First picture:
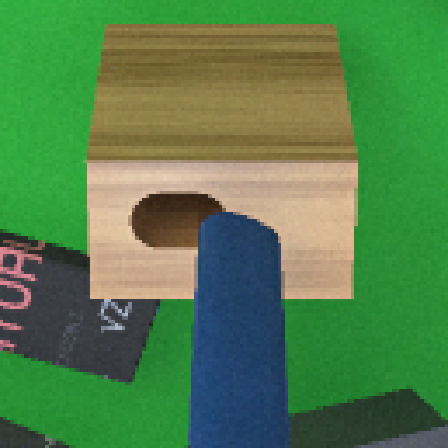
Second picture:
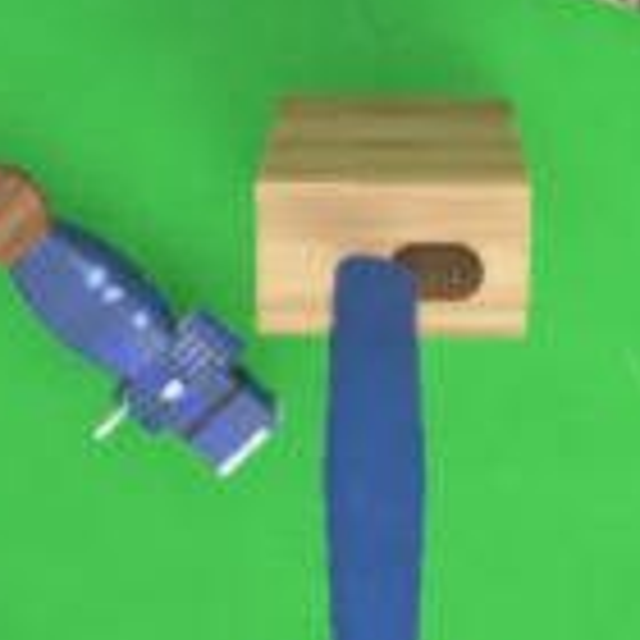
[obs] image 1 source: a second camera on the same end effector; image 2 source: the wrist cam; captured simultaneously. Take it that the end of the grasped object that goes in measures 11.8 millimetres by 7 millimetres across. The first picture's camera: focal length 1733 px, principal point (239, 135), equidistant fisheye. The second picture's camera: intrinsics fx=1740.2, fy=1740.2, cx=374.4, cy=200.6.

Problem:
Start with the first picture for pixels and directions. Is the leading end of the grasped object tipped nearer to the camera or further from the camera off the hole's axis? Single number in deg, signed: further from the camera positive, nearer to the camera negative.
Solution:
4
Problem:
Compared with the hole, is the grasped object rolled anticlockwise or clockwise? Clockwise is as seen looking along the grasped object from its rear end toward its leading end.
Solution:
clockwise
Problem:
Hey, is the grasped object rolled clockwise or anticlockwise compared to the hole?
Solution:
clockwise
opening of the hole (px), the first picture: (179, 221)
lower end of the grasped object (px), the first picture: (239, 228)
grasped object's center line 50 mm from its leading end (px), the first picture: (239, 412)
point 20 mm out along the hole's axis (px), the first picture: (176, 295)
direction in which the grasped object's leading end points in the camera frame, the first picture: [0.00, -0.38, 0.93]
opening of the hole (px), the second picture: (435, 272)
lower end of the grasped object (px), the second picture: (374, 269)
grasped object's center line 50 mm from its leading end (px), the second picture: (374, 452)
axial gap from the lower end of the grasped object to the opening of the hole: 0.9 mm
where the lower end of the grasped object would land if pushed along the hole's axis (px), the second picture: (375, 267)
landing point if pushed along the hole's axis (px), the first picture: (239, 225)
